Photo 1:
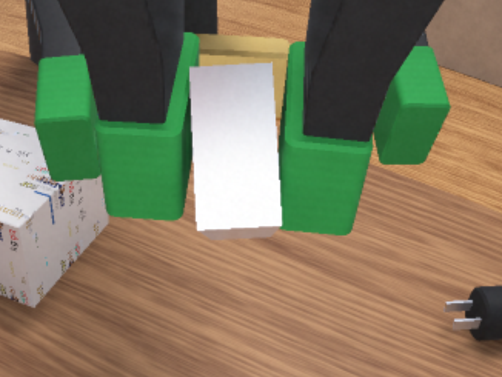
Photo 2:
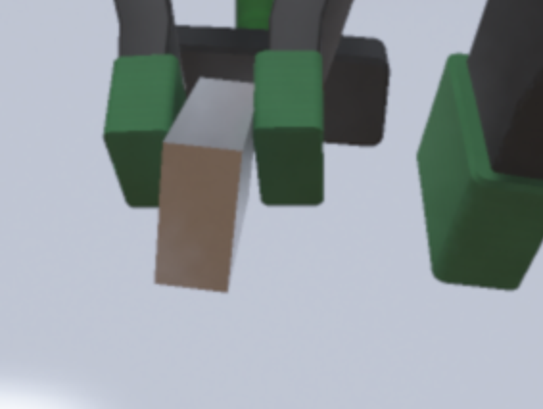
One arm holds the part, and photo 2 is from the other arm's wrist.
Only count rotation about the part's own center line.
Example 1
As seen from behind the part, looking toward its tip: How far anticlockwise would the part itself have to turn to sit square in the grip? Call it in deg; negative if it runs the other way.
-8.0
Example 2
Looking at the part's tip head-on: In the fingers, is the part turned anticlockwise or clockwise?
clockwise
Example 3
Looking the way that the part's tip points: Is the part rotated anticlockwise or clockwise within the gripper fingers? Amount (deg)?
8.0° anticlockwise
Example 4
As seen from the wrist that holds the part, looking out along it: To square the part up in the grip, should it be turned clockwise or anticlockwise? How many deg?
8.0° clockwise
